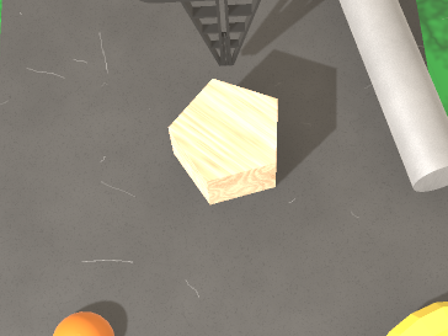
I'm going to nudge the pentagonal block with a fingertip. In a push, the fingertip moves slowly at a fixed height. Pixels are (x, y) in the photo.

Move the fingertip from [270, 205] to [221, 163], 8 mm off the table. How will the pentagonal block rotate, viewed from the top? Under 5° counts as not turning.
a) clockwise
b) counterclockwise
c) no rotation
a
